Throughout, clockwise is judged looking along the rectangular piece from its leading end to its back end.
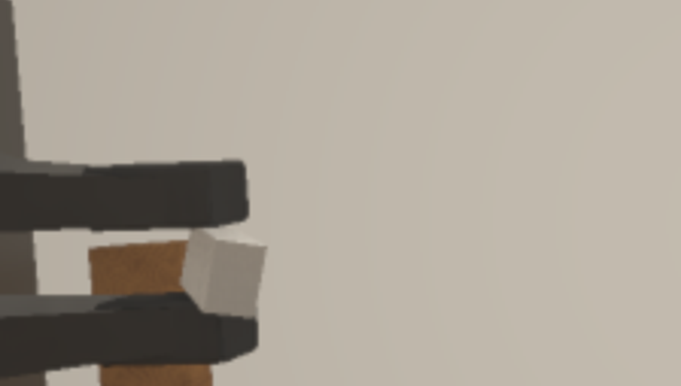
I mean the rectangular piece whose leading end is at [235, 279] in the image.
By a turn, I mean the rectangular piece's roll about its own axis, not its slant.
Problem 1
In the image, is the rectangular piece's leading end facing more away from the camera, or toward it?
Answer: toward

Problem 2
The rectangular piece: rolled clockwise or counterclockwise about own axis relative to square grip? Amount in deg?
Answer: clockwise, 14°

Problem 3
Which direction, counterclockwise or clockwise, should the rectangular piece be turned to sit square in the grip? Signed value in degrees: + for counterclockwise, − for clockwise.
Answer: +14
